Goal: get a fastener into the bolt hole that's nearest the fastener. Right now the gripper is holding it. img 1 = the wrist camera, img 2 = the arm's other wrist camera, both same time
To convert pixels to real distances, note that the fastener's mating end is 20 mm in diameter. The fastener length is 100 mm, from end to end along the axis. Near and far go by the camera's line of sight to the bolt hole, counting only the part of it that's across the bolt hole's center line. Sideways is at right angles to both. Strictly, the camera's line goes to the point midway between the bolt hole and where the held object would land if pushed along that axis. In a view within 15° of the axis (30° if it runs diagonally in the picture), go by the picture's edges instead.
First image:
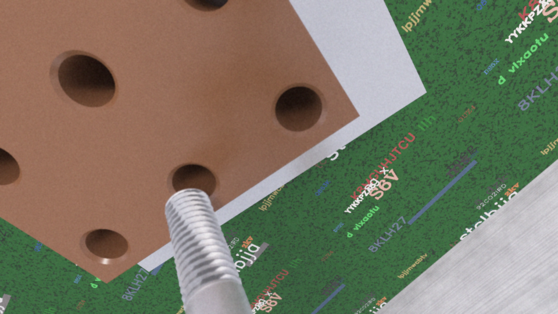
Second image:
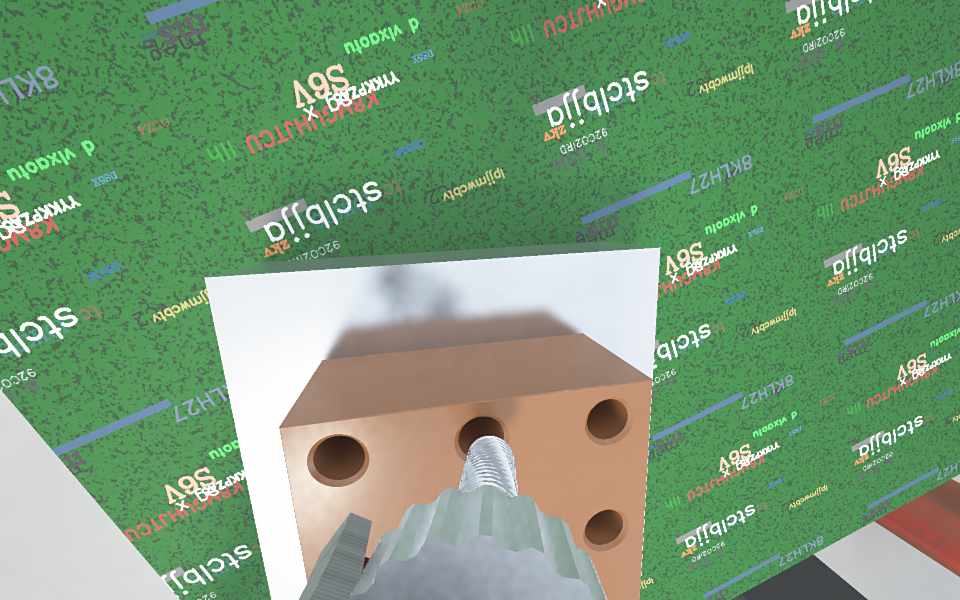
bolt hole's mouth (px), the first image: (193, 185)
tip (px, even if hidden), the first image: (187, 204)
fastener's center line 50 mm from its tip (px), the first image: (216, 303)
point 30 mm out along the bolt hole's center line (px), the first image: (181, 226)
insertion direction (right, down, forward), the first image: [-0.09, -0.47, 0.88]
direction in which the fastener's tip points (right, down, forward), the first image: [-0.41, -0.52, 0.75]
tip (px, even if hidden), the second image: (490, 458)
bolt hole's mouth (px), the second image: (482, 440)
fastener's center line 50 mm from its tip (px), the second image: (486, 522)
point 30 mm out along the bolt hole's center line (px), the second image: (496, 485)
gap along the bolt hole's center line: 14.6 mm
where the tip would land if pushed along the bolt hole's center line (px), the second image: (484, 439)
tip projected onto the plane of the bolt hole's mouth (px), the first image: (192, 186)

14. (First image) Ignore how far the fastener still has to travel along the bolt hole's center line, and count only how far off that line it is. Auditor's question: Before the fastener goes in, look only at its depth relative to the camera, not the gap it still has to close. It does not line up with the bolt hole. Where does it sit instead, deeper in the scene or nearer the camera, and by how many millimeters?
Deeper in the scene, 0.9 mm

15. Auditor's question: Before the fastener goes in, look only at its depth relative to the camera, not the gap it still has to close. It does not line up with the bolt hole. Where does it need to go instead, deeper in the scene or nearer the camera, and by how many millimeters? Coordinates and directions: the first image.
Nearer the camera, 0.9 mm

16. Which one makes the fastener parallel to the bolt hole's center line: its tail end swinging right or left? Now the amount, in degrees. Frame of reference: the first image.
left, 20 degrees

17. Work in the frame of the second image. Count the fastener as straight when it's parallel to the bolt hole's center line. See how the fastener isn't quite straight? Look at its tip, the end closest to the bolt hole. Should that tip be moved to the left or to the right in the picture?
Left
